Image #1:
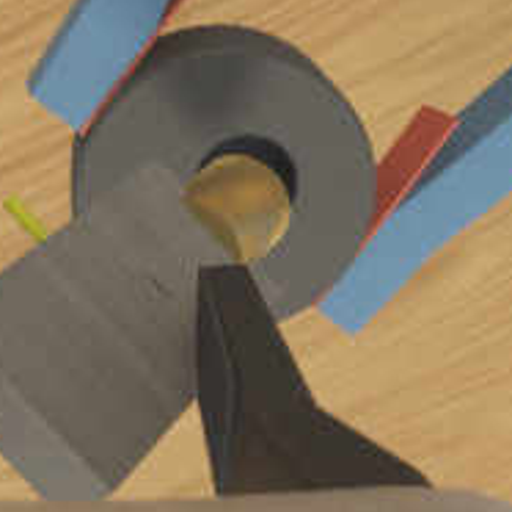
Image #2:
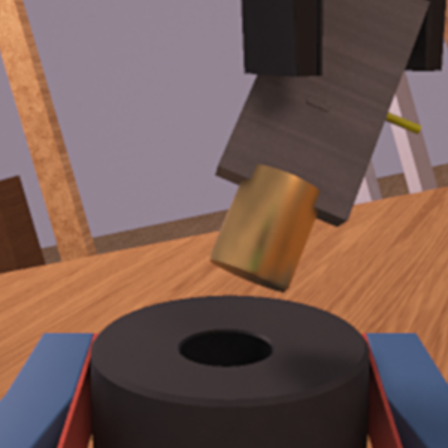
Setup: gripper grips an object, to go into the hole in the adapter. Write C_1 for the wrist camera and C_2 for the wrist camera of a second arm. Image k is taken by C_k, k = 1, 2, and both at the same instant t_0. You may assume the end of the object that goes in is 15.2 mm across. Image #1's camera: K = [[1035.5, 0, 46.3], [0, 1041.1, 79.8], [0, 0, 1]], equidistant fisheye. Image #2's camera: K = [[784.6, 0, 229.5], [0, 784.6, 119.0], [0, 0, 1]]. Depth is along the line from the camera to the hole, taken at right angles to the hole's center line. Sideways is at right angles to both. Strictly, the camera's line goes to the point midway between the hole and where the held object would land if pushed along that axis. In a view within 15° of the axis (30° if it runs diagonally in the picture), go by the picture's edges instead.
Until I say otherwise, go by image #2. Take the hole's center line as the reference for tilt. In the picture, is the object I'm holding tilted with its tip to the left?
Yes
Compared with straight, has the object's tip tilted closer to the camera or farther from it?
Closer to the camera.
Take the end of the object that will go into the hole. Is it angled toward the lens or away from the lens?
Toward the lens
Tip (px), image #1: (244, 201)
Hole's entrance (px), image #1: (246, 186)
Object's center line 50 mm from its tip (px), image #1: (64, 369)
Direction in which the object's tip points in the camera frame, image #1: [0.54, -0.28, 0.79]
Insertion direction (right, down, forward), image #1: [0.02, -0.27, 0.96]
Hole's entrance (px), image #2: (226, 346)
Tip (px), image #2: (247, 276)
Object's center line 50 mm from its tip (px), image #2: (344, 34)
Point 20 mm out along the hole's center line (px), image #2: (226, 237)
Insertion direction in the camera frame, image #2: [0.00, 0.99, 0.10]
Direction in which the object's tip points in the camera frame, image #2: [-0.38, 0.88, -0.27]
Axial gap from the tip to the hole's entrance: 13.1 mm
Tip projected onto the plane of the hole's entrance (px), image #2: (247, 347)
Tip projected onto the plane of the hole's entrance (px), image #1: (231, 170)
